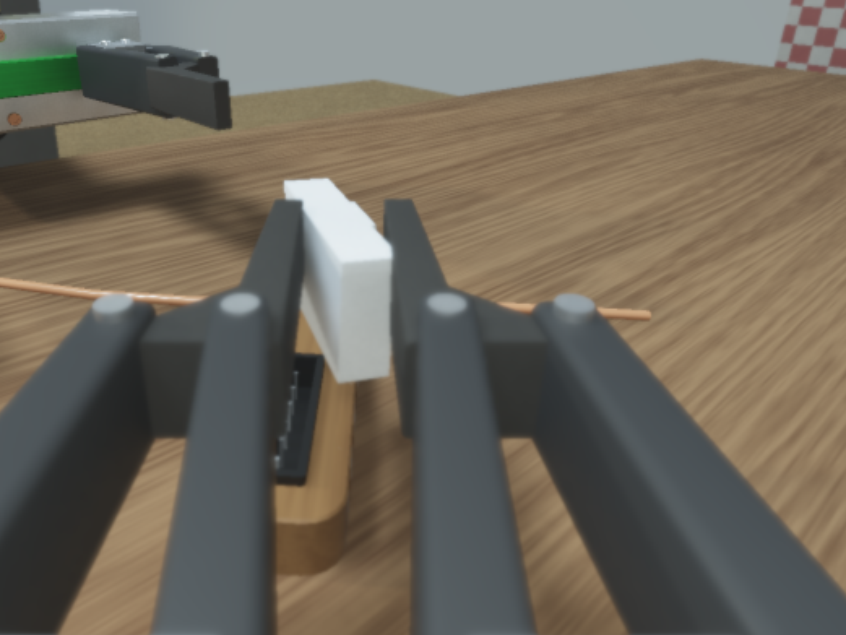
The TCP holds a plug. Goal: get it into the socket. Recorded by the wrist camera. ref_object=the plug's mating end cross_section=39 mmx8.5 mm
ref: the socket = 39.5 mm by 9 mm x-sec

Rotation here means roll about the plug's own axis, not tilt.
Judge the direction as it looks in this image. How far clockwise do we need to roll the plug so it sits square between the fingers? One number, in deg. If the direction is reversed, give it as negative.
+16
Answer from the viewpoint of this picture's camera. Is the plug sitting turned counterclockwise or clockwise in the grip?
counterclockwise
